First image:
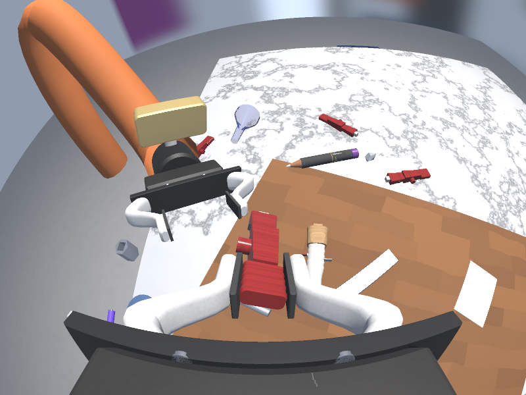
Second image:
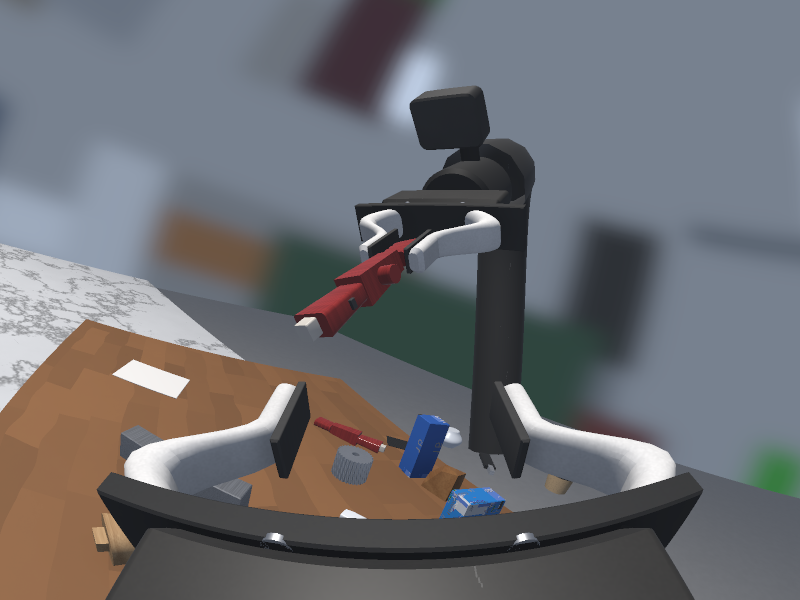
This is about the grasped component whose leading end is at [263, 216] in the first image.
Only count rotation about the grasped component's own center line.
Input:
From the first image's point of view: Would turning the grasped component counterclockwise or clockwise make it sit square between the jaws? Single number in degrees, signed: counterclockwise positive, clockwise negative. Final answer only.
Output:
13.4
